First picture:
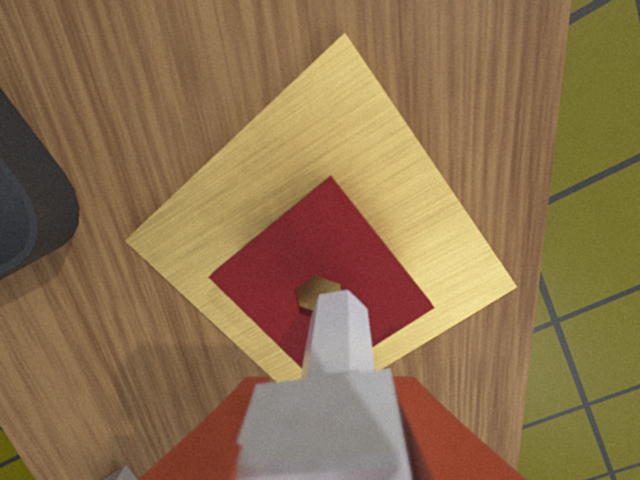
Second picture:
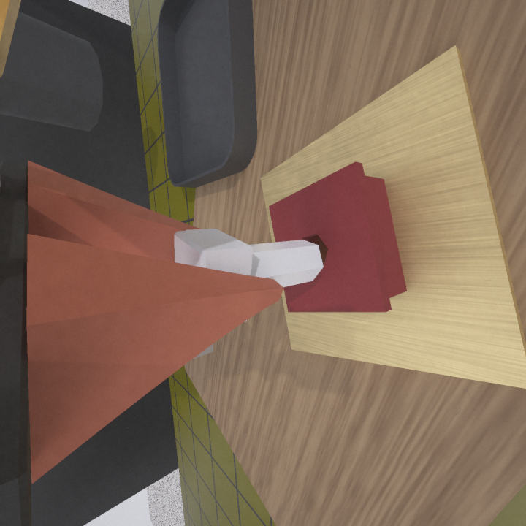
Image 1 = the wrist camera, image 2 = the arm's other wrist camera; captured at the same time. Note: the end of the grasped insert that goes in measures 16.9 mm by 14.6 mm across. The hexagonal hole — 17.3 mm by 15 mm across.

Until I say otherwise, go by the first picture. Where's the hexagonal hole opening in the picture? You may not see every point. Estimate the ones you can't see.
(318, 299)
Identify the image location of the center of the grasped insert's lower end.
(338, 313)
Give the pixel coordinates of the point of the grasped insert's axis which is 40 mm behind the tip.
(334, 454)
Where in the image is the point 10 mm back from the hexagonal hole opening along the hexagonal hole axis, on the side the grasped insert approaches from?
(318, 316)
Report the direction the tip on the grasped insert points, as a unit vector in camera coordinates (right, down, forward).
[0.08, -0.36, 0.93]
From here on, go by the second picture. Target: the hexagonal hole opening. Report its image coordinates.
(312, 252)
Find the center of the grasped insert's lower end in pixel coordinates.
(307, 260)
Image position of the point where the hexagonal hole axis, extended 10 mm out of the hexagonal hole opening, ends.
(296, 254)
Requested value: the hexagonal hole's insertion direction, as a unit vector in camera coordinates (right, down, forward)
[0.78, -0.11, 0.61]
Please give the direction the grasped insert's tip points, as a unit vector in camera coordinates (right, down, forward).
[0.82, -0.12, 0.56]
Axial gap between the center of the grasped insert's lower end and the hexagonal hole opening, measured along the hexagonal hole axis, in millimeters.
9 mm
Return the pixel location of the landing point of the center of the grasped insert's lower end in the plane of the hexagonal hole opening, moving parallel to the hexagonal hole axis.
(323, 257)
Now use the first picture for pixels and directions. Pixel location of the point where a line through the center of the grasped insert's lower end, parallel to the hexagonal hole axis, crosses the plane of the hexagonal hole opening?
(337, 297)
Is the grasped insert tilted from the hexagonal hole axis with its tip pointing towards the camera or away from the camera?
towards
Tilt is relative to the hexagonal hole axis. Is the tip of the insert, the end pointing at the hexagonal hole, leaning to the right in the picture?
Yes
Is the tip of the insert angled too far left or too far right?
Too far right
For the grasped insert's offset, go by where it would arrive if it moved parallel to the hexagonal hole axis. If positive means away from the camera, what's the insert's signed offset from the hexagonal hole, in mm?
-1 mm
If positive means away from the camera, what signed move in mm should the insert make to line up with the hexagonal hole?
+1 mm
